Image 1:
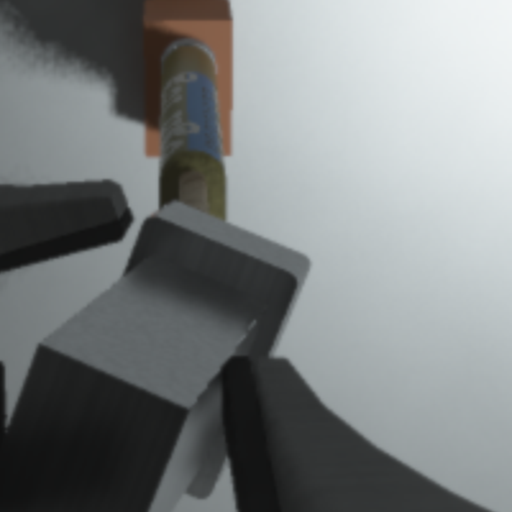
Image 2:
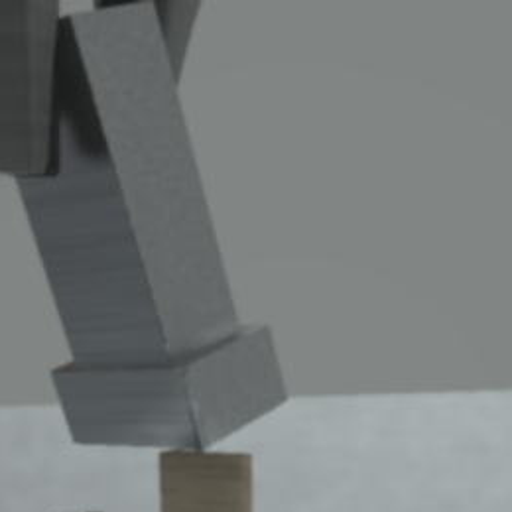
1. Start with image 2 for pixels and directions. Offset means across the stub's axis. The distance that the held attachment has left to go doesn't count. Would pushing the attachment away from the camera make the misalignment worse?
Yes

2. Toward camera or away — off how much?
1 mm away from the camera.

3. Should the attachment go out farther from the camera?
No

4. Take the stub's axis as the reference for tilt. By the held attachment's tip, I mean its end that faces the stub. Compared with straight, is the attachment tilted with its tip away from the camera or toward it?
It's tilted with its tip away from the camera.

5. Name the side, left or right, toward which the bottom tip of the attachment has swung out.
right

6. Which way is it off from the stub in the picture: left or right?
Left

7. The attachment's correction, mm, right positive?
3 mm
